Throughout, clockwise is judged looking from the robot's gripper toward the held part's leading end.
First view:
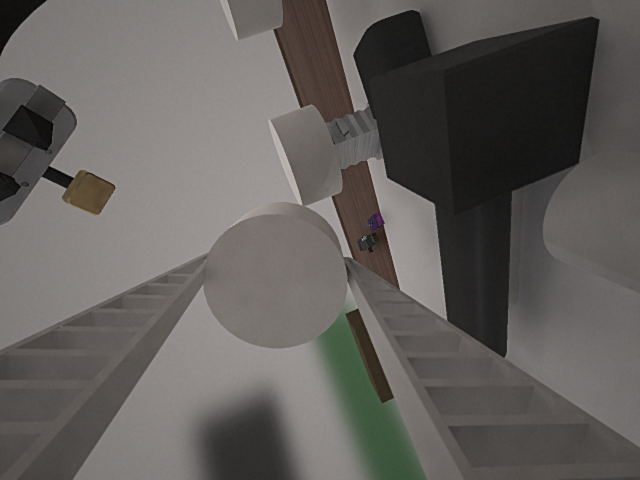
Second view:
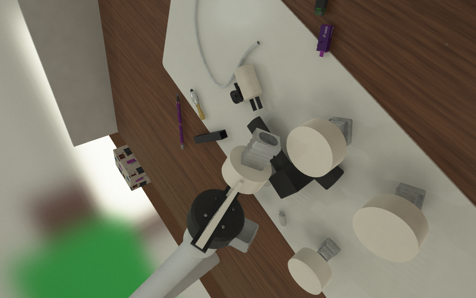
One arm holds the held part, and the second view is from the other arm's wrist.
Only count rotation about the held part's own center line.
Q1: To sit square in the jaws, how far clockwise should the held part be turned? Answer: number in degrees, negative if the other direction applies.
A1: -21
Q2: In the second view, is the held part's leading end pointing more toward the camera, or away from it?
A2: Toward
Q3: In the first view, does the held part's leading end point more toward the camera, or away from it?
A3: Away
